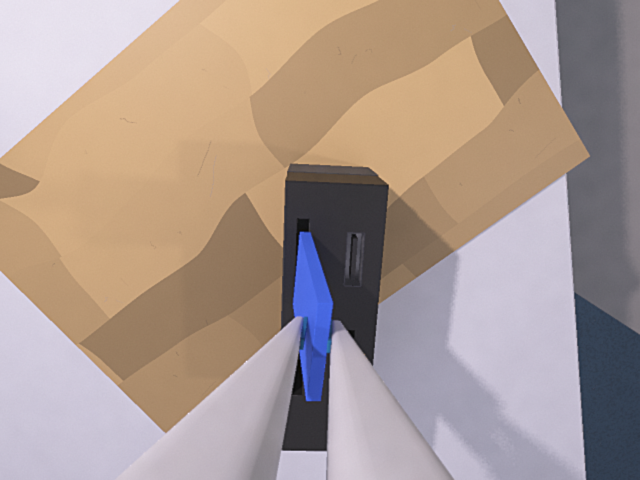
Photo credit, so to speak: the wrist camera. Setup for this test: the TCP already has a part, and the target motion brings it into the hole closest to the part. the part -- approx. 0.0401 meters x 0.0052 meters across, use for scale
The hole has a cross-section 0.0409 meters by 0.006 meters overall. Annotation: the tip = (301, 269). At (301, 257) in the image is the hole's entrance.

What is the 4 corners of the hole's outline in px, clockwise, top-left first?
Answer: (297, 218), (309, 219), (306, 295), (294, 294)
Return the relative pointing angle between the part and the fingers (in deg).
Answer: 12
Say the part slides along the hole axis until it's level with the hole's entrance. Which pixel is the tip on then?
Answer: (301, 268)
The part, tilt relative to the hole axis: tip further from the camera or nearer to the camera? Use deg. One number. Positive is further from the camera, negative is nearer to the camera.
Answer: -4
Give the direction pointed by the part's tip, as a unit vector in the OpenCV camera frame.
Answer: [-0.12, -0.33, 0.94]
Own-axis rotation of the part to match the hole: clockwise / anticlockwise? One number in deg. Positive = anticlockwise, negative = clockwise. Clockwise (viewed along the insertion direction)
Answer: 3
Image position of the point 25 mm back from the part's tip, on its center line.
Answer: (305, 290)
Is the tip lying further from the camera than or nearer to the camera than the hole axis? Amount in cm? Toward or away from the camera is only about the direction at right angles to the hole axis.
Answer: 0.6 cm further
